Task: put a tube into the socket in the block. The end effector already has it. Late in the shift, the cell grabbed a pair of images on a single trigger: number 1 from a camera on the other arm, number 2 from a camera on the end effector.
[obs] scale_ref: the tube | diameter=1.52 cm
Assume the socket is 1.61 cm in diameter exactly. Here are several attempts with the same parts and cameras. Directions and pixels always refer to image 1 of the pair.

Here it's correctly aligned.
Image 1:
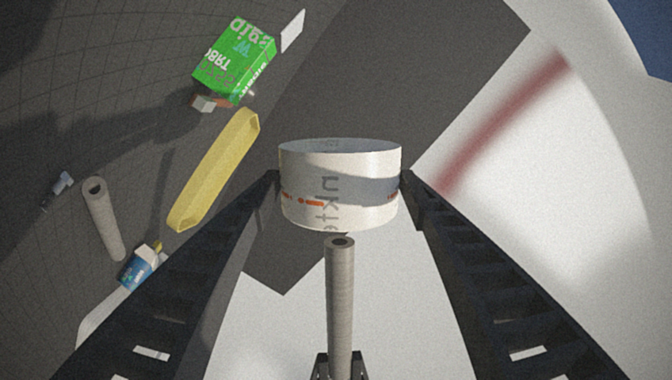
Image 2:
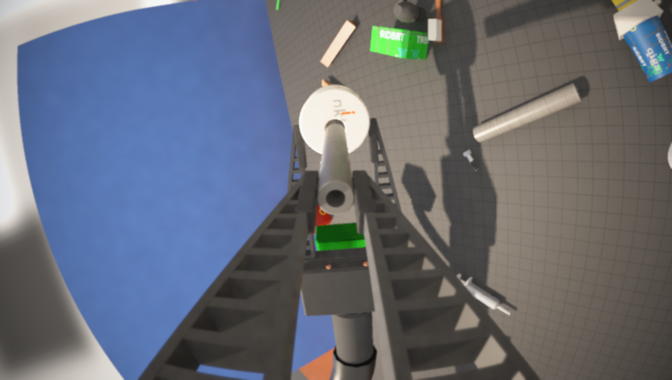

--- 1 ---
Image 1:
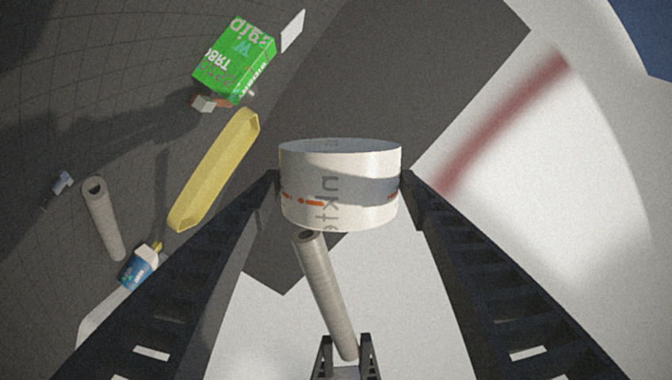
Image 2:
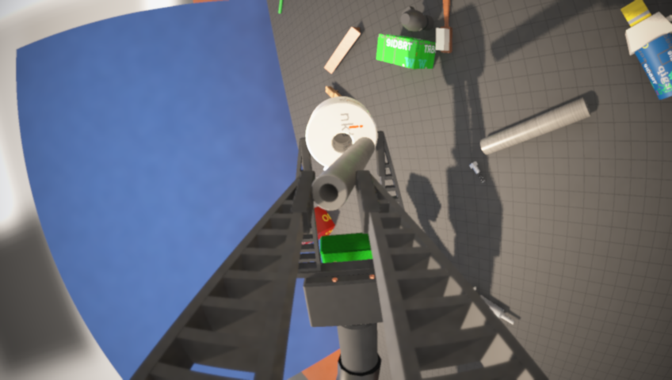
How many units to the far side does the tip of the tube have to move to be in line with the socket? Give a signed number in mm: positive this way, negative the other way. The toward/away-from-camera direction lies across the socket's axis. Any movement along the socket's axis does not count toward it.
0.4
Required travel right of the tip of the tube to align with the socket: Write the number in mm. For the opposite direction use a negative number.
16.1
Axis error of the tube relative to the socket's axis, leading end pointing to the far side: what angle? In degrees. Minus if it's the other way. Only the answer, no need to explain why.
-7
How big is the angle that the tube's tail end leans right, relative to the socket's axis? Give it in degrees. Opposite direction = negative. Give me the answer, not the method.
14
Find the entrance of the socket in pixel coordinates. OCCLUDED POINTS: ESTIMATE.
(339, 212)
